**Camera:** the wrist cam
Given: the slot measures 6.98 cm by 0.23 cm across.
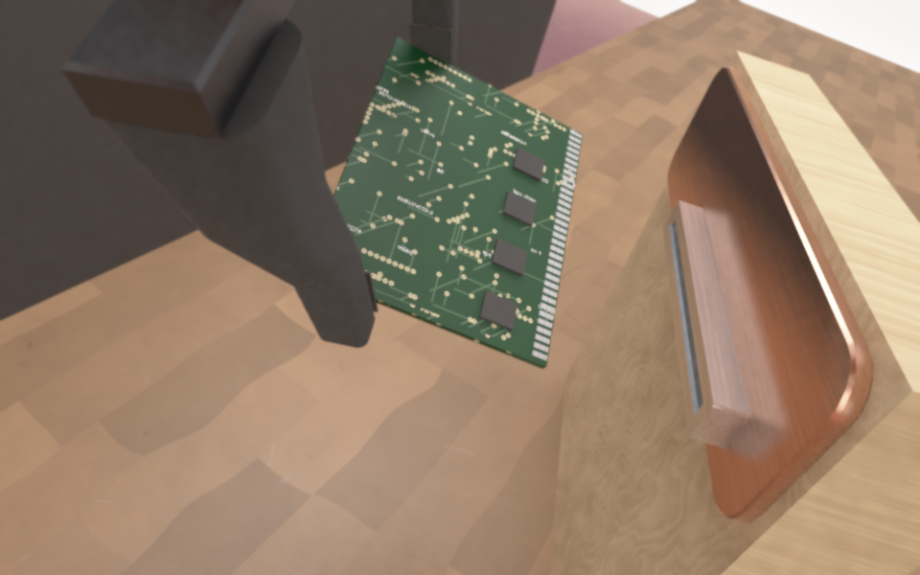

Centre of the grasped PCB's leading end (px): (565, 239)
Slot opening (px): (682, 296)
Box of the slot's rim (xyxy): [670, 219, 700, 408]
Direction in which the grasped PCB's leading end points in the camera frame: [0.89, 0.37, 0.27]
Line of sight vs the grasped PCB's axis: 68°
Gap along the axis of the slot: 29 mm
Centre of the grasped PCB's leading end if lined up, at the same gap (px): (564, 257)
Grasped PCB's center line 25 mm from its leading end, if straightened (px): (467, 207)

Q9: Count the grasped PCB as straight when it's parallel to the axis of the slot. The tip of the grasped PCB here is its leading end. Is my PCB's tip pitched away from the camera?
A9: Yes.

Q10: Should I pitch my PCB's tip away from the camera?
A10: No.

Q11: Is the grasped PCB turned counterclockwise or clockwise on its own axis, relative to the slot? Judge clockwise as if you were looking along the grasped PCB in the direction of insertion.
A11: Clockwise

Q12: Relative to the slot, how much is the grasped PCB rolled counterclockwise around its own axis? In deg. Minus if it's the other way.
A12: -22

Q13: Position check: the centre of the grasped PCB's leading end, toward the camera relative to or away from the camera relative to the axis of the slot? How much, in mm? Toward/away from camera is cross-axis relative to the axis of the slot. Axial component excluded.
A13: 8 mm away

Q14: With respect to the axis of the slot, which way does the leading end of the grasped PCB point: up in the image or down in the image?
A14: Down

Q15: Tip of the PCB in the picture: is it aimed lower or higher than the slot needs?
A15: lower

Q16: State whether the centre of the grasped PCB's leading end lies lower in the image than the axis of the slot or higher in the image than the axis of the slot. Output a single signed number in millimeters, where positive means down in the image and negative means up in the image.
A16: -4
